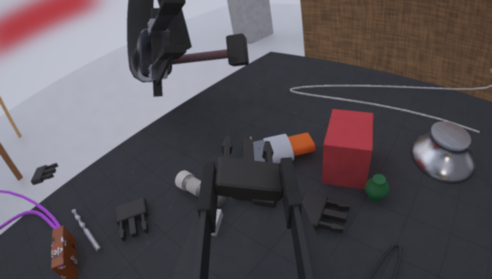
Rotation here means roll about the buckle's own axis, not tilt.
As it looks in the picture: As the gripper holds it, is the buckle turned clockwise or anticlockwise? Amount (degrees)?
Clockwise, 13 degrees

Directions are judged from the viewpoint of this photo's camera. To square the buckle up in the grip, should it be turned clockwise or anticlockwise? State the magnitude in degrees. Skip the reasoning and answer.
Anticlockwise, 13 degrees

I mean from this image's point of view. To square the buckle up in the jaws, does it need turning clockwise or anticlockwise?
Anticlockwise

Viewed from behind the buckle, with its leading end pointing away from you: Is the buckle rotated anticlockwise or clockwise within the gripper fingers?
Clockwise
